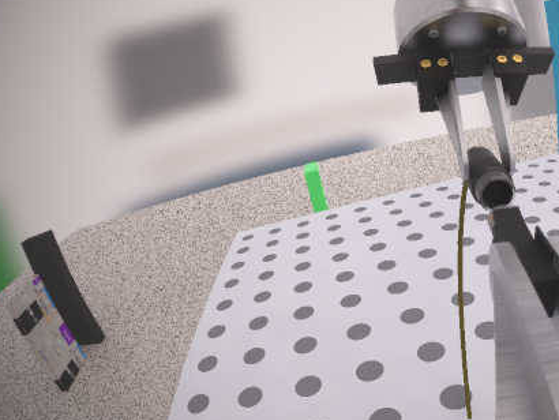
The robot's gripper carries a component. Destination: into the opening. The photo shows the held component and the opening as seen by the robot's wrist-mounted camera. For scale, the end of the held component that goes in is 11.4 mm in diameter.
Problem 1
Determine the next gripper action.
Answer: Move the component 0.8 mm right and 4.8 mm up in the image. Then push it straight in.
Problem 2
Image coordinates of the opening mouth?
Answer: (497, 195)
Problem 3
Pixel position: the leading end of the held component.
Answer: (501, 217)
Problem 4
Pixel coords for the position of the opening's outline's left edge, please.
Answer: (482, 195)
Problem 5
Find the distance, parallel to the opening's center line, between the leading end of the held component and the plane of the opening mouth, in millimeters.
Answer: 10.1 mm
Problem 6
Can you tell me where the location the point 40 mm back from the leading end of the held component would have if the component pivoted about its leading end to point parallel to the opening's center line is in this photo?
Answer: (535, 279)
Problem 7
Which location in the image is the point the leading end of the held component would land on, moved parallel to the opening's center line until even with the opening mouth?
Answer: (494, 206)
